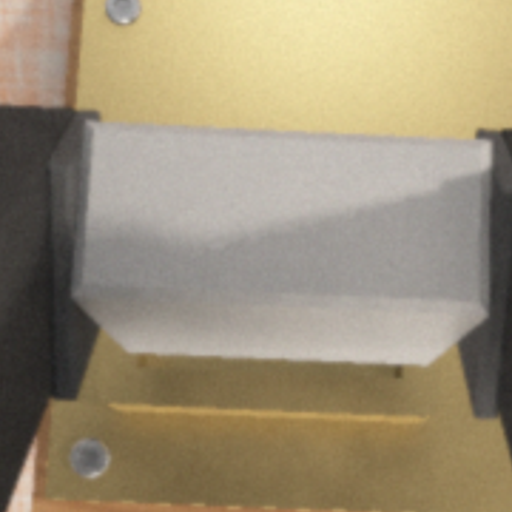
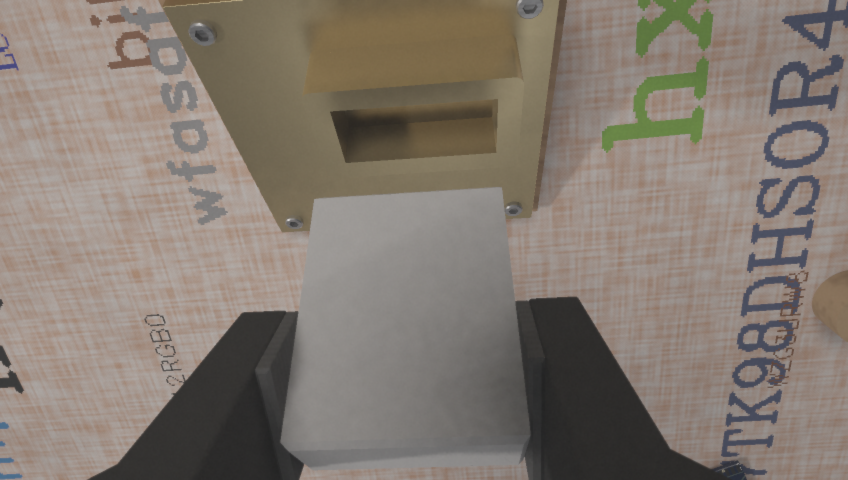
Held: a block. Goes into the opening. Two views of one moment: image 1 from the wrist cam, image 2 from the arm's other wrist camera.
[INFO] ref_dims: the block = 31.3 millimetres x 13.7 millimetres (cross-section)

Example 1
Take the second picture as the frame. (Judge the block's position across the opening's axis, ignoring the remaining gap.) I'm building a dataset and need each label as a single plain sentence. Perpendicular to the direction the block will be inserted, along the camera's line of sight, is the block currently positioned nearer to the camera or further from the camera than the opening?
It is positioned nearer to the camera.
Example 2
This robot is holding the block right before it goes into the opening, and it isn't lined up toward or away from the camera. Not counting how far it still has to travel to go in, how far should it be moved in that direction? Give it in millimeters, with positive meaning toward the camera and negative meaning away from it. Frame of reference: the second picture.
-0.7 mm
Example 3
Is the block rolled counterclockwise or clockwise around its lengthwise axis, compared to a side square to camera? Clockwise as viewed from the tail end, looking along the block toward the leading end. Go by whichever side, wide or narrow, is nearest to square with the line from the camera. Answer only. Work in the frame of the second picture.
counterclockwise
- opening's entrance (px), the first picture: (272, 312)
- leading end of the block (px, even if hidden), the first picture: (281, 295)
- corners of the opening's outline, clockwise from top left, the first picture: (144, 248), (405, 260), (402, 378), (136, 366)
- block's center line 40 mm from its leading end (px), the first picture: (284, 217)
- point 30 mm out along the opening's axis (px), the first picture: (272, 274)
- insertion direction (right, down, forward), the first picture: [-0.03, 0.20, 0.98]
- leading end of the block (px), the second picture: (411, 213)
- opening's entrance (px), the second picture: (416, 133)
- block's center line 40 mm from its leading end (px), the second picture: (409, 450)
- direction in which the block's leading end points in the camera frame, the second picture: [-0.01, -0.83, 0.56]
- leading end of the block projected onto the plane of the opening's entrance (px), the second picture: (411, 130)
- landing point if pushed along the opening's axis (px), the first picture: (280, 319)
